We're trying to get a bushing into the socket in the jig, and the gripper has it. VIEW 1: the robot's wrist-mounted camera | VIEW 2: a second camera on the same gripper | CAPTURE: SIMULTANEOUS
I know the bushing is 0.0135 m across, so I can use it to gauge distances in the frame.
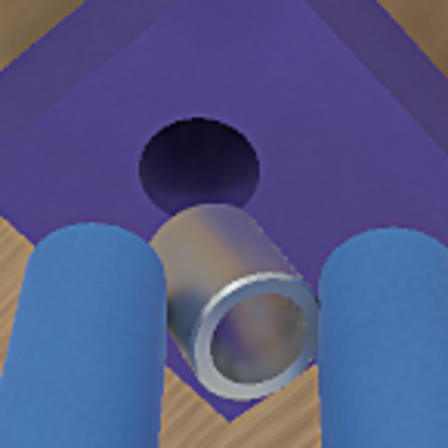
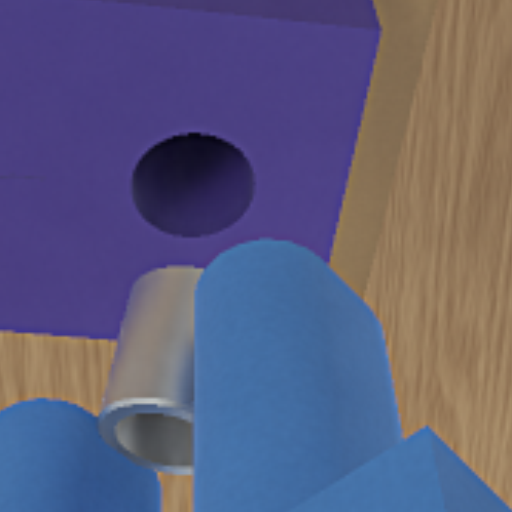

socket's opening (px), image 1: (199, 171)
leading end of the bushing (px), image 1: (204, 263)
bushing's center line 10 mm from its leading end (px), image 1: (239, 311)
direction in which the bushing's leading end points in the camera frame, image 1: [-0.36, -0.36, 0.86]
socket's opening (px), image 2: (193, 186)
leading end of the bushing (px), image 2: (196, 307)
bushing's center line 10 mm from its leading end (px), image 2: (176, 392)
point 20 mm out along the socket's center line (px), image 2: (200, 296)
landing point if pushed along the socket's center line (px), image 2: (189, 197)
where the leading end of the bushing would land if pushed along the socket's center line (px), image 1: (210, 164)
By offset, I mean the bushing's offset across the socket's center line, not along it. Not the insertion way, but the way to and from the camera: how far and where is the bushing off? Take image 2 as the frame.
1.4 mm too far from the camera
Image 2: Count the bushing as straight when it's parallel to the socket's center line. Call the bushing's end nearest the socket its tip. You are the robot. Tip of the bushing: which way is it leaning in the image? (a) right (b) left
a
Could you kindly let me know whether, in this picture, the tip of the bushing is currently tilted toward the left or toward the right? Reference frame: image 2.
The tip is tilted toward the right.
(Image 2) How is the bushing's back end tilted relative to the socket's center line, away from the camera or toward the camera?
away
